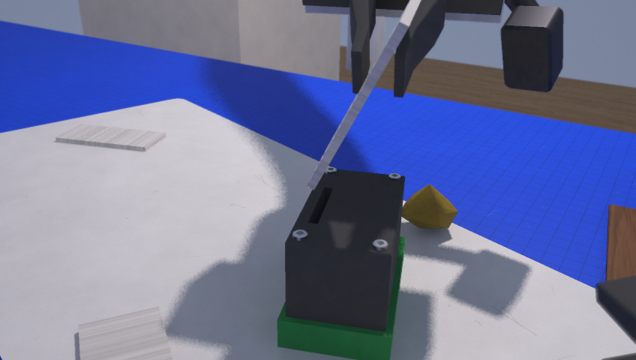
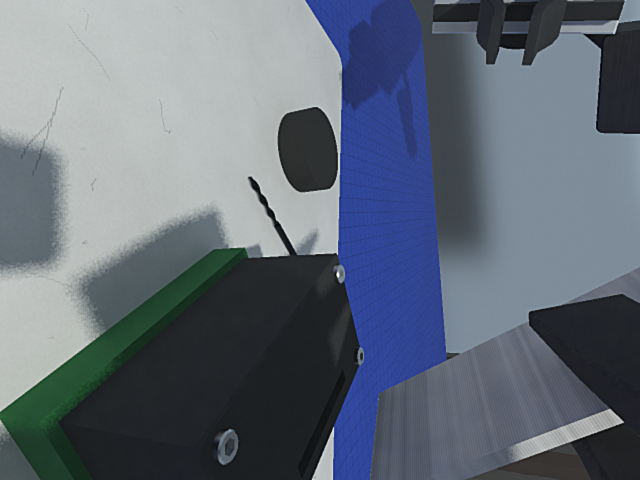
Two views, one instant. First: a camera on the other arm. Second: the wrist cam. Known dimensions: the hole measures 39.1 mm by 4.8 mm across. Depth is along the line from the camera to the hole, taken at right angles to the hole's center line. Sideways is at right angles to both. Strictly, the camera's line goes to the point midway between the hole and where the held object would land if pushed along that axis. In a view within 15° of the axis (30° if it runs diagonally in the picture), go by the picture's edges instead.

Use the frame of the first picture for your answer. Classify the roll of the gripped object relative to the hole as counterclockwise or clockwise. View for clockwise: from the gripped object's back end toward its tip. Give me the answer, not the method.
Clockwise

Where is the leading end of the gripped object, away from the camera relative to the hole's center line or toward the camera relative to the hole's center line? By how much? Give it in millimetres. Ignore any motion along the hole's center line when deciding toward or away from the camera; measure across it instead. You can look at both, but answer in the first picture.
5.8 mm away

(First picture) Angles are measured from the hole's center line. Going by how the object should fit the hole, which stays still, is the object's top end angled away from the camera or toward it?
The top end is angled 18 degrees toward the camera.

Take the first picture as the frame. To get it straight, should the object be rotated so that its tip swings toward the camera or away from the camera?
Toward the camera
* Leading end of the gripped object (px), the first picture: (321, 165)
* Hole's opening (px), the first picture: (321, 204)
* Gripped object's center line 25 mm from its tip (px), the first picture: (343, 128)
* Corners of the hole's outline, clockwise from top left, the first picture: (324, 187), (333, 188), (317, 224), (307, 222)
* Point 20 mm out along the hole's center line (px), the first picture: (322, 167)
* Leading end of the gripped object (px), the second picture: (377, 443)
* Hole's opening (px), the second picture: (324, 417)
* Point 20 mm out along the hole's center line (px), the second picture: (387, 425)
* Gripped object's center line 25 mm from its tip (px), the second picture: (456, 409)
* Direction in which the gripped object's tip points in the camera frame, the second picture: [-0.77, 0.53, 0.35]
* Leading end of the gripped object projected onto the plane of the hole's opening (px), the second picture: (319, 434)
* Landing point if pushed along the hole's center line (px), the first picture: (321, 199)

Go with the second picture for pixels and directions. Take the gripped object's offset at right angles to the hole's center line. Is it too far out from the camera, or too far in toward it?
Too far in toward the camera, 2.7 mm.

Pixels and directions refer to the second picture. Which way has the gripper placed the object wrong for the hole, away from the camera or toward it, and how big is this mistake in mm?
Toward the camera, 2.7 mm.

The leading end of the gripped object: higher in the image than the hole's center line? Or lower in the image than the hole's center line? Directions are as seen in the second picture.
Lower

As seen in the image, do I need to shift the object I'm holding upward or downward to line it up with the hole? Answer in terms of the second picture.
upward
